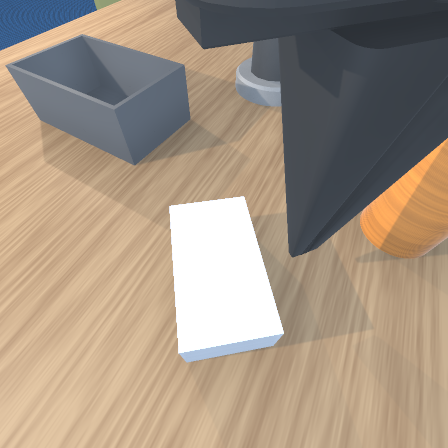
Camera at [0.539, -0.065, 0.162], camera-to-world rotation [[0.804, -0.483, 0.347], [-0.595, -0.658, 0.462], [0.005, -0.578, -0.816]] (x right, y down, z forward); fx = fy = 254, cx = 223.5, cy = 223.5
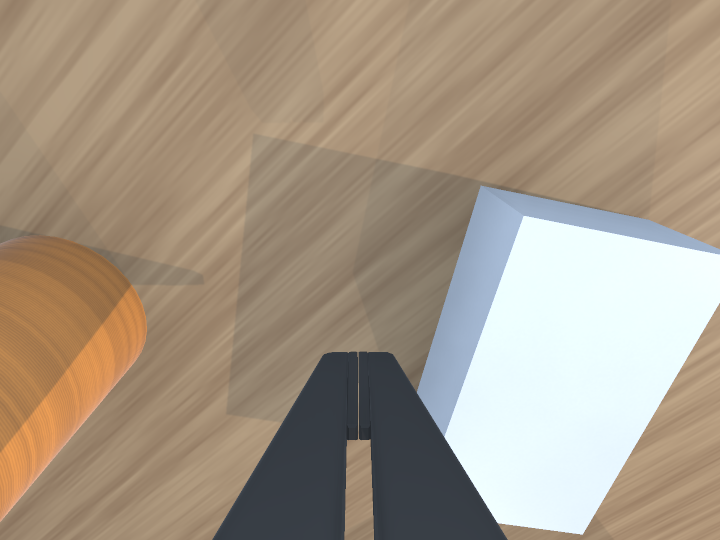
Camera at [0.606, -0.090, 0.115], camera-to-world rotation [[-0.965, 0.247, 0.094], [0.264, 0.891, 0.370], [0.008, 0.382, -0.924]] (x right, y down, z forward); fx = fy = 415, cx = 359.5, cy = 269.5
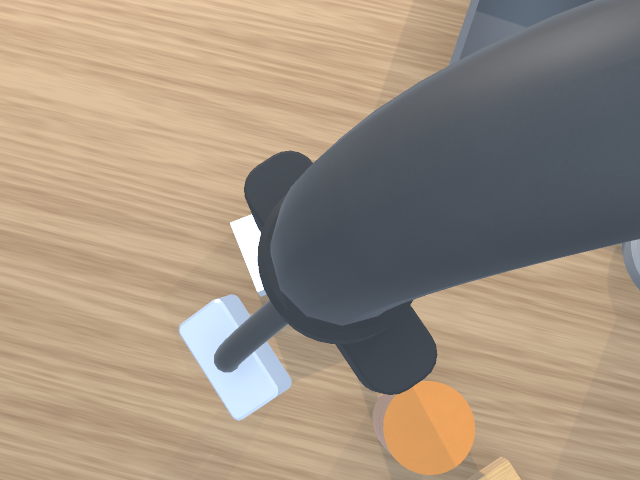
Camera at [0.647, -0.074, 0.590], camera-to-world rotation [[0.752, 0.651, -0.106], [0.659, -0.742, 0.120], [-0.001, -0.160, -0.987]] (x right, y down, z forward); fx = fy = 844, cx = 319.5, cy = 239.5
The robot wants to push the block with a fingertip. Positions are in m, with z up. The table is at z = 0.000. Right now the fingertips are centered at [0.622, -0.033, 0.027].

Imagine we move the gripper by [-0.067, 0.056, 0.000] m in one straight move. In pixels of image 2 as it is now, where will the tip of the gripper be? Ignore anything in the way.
[636, 462]

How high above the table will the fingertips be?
0.027 m

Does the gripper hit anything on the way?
Yes.
